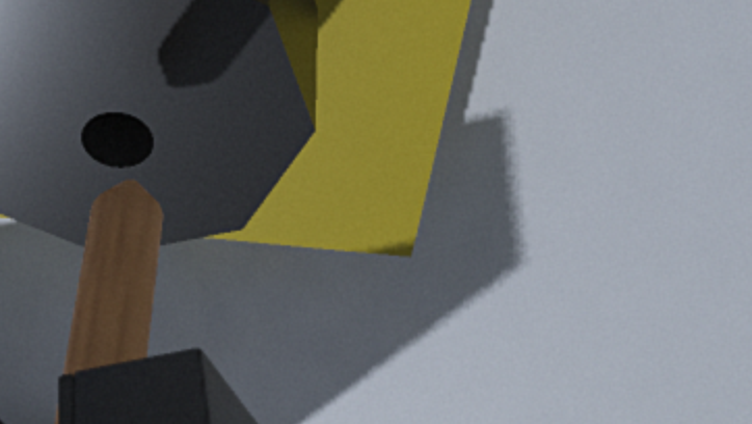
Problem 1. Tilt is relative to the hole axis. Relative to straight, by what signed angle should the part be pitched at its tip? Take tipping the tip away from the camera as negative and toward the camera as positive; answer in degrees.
+2°

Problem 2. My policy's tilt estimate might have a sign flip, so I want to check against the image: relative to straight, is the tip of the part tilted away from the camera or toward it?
The tip is tilted away from the camera.

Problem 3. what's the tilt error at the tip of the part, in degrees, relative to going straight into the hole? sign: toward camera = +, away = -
-2°

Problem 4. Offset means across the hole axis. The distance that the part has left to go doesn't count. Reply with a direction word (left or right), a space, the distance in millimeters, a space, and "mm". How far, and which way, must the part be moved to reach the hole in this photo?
left 2 mm

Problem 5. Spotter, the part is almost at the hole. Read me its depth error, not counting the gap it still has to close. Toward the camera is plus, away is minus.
+2 mm

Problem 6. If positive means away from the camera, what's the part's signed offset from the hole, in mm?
-2 mm
